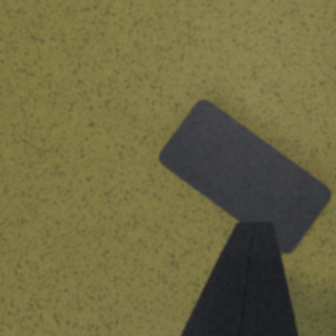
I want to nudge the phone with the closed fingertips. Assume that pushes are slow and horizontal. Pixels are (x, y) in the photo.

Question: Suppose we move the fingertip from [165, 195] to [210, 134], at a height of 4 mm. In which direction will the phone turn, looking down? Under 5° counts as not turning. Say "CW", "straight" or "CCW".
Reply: CW
